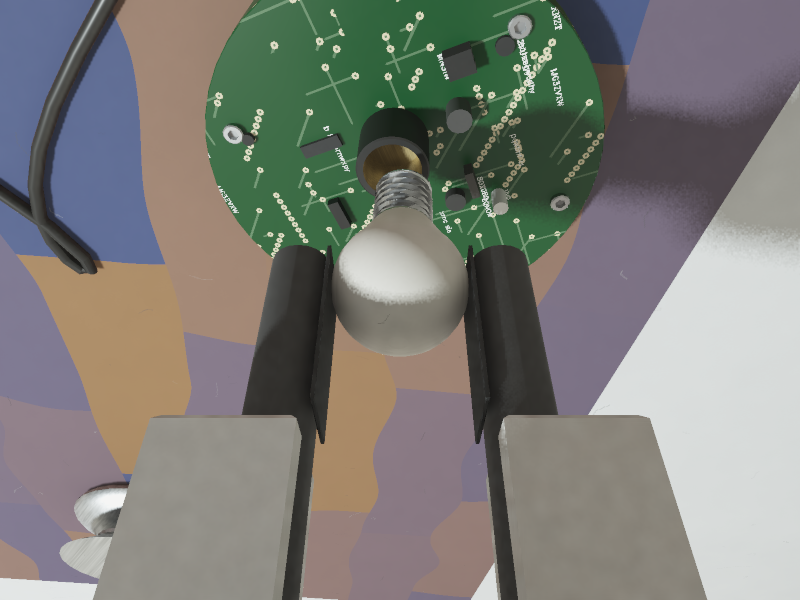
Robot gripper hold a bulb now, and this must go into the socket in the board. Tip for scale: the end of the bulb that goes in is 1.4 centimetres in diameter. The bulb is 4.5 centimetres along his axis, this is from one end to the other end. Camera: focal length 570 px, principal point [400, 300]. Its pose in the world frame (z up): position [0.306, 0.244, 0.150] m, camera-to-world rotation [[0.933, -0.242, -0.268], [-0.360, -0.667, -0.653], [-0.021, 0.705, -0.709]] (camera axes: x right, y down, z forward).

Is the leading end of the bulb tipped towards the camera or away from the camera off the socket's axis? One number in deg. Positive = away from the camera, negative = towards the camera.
-5

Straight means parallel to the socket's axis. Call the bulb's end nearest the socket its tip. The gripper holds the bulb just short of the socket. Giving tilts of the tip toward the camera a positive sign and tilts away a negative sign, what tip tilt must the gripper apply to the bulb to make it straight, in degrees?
-5°
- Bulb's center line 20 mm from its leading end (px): [401, 250]

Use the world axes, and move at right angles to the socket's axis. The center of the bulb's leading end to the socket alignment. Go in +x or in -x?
-x
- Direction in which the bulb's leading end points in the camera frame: [0.03, -0.77, 0.64]
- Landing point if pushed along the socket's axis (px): [404, 176]

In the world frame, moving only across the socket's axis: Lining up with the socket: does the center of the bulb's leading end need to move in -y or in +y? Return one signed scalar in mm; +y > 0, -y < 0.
2.5

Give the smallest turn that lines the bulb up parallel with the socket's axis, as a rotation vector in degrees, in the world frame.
[-5, 2, 0]
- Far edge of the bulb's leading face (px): [402, 212]

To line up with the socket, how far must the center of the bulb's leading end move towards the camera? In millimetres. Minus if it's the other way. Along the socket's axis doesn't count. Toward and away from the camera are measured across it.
1.4

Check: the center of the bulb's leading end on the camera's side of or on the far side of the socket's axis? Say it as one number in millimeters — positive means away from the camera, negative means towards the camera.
1.4
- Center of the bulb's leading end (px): [403, 191]
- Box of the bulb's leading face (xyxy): [375, 168, 431, 212]

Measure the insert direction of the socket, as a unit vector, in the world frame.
[0.00, 0.00, -1.00]

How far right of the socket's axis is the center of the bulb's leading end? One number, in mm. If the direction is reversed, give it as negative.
2.9

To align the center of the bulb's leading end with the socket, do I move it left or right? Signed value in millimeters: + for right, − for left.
-2.9
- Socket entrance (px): [392, 171]
